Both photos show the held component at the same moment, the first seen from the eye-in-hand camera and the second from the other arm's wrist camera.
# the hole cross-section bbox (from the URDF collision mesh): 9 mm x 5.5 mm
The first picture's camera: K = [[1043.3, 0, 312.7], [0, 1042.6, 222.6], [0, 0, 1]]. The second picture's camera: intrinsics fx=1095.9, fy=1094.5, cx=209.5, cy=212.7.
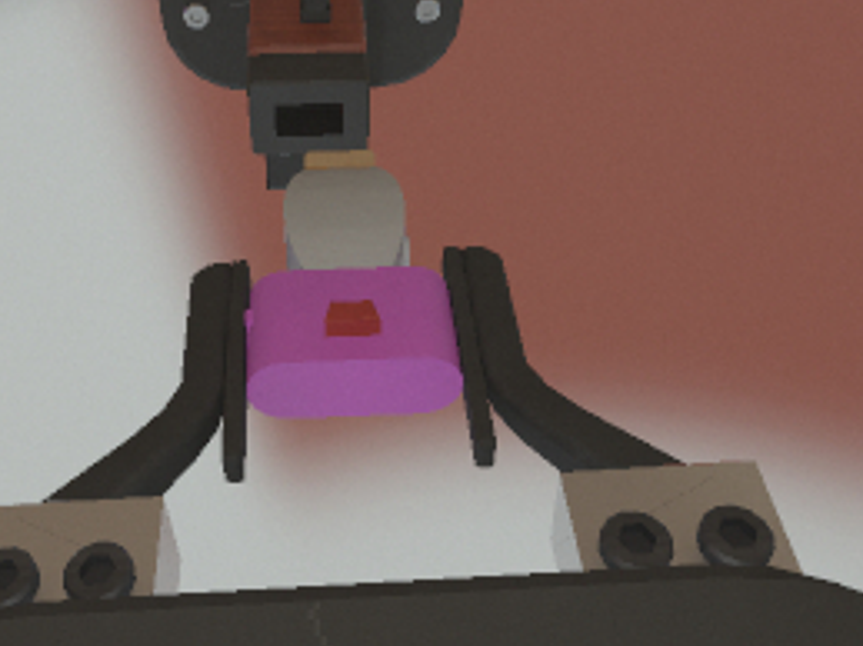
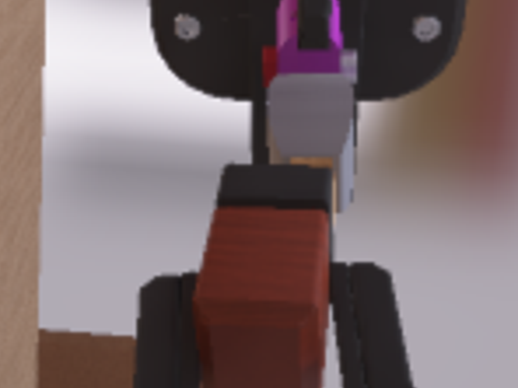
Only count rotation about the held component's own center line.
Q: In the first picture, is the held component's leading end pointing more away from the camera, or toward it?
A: Away
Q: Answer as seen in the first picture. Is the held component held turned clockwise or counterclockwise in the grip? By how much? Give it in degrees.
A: Clockwise, 2 degrees
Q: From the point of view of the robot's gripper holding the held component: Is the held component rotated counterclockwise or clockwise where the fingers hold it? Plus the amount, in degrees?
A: Clockwise, 2 degrees
